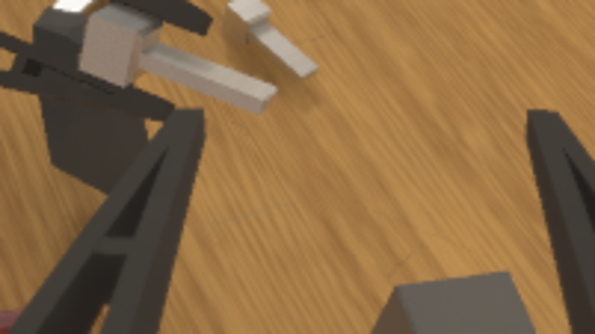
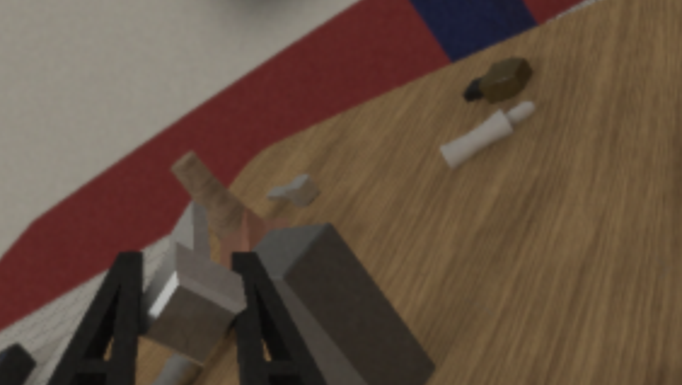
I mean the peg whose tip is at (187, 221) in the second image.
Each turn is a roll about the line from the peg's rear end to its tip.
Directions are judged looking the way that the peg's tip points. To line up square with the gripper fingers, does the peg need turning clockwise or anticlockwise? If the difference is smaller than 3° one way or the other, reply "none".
Anticlockwise

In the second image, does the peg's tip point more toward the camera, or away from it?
Away

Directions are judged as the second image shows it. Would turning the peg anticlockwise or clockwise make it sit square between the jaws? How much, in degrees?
30° anticlockwise

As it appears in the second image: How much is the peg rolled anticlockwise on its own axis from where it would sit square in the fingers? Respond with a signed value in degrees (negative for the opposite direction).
-30
